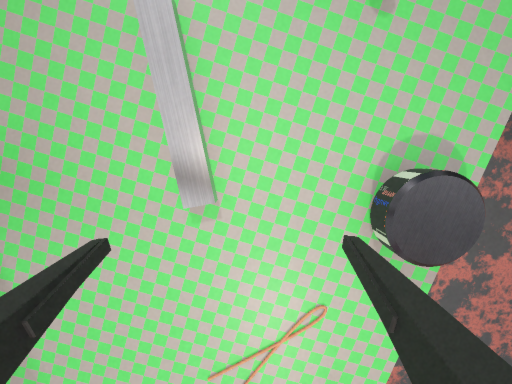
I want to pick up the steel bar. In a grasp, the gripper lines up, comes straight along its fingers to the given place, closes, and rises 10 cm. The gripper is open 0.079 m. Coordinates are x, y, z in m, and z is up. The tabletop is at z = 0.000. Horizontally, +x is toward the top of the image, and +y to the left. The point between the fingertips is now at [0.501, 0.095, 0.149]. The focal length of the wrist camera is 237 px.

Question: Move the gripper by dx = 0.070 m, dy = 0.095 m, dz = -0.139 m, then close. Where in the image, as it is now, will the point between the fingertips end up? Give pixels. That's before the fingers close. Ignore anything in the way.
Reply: [134, 106]

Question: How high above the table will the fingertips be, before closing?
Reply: 0.010 m

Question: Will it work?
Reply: No

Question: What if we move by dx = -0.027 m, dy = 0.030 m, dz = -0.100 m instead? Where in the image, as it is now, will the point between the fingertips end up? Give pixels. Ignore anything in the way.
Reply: [204, 228]

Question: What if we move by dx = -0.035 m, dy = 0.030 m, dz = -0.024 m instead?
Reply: [170, 295]

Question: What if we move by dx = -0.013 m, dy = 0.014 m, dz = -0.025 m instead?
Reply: [201, 250]

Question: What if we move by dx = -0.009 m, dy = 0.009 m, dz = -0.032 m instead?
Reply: [217, 235]
